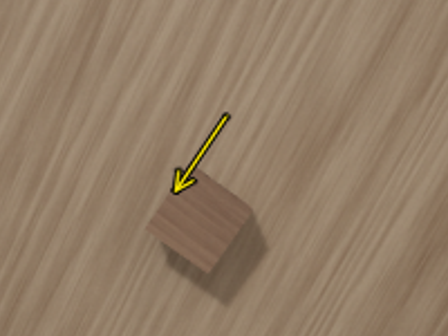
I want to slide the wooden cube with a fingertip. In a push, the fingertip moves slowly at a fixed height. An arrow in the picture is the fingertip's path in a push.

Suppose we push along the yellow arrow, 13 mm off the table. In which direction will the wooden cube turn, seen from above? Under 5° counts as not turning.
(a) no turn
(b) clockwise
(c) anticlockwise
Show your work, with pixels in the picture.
The push goes from (226, 116) to (176, 190).
In the picture, it goes mostly down.
The center of mass is at (200, 217).
The push's line passes left of the center of mass.
Pushing down, left of the center of mass, turns it counterclockwise.
Answer: c
